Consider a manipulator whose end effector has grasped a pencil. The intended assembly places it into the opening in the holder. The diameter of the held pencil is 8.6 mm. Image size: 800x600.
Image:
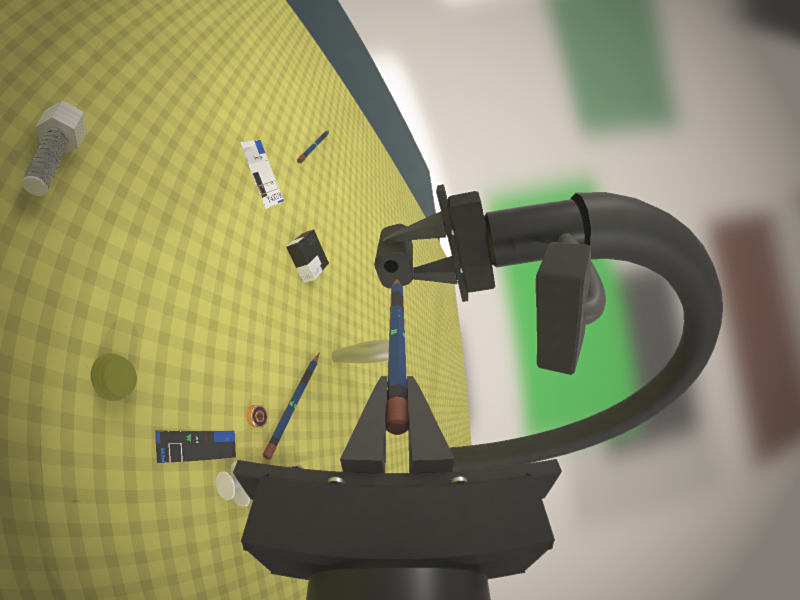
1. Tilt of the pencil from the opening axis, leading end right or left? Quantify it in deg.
1 degree left

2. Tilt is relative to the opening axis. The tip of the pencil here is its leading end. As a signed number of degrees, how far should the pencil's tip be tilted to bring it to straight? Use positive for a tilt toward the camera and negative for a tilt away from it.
+9°

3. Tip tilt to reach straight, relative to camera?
9° toward the camera.
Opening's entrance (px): (391, 266)
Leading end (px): (396, 278)
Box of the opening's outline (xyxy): [384, 260, 398, 272]
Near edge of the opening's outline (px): (391, 260)
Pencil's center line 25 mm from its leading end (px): (396, 293)
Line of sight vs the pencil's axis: 22 degrees
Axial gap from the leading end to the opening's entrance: 13 mm
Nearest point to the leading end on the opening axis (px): (390, 275)
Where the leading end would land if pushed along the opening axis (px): (397, 269)
